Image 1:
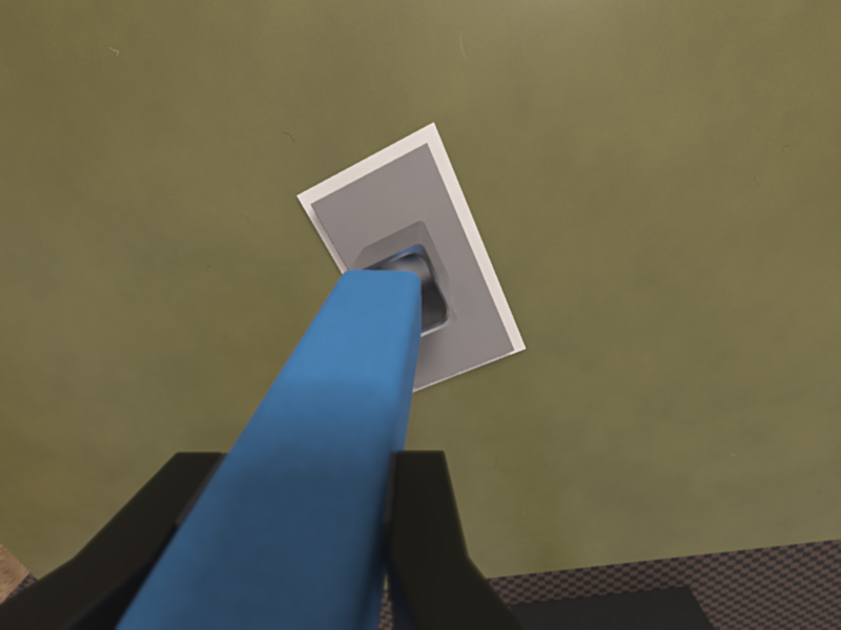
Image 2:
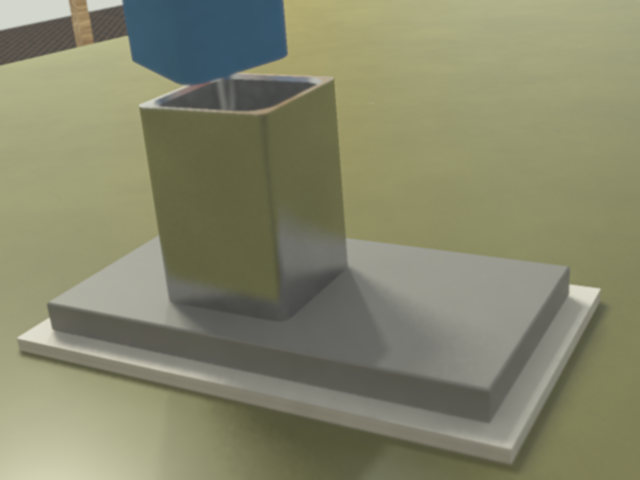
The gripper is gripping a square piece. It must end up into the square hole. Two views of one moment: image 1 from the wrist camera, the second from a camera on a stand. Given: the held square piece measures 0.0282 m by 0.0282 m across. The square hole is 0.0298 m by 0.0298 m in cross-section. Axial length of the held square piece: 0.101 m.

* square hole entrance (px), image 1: (400, 301)
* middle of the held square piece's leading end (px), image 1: (382, 306)
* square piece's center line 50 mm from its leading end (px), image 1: (347, 405)
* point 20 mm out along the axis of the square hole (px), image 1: (396, 322)
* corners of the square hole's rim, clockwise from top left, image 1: (346, 283), (418, 249), (451, 318), (383, 346)
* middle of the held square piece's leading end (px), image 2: (209, 56)
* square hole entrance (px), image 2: (238, 91)
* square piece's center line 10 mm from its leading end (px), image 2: (203, 12)
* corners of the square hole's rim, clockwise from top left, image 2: (148, 104), (220, 74), (325, 78), (260, 111)
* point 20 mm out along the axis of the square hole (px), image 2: (228, 3)
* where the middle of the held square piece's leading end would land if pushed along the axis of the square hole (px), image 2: (214, 95)
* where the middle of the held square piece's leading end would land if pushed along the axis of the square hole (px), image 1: (384, 297)

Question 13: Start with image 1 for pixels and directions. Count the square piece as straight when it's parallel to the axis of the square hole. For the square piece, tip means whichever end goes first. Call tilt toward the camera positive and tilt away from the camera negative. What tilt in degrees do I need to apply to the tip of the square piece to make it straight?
-7.5°

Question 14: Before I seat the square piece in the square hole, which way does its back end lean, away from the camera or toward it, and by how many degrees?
Away from the camera, by 7.5 degrees.

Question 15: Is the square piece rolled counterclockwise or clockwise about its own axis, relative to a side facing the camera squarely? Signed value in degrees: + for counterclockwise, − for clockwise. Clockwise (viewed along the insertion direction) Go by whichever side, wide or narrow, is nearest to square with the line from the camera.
20.4

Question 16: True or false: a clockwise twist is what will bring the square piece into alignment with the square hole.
False

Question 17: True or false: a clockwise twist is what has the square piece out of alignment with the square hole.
True

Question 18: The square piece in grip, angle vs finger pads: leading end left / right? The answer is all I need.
right

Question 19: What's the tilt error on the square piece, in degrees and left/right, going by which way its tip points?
2.2° right

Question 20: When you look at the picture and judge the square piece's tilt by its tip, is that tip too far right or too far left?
The tip is too far right.

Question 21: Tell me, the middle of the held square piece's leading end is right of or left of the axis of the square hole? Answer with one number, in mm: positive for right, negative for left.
-6

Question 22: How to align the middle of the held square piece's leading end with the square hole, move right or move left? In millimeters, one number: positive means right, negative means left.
6

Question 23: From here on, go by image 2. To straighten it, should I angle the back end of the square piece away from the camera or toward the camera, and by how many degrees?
Away from the camera, 7.9 degrees

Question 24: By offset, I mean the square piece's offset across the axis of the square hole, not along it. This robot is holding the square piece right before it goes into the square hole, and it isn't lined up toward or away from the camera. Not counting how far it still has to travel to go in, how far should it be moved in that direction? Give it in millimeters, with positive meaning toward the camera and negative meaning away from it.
-2 mm

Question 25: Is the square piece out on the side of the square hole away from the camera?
No
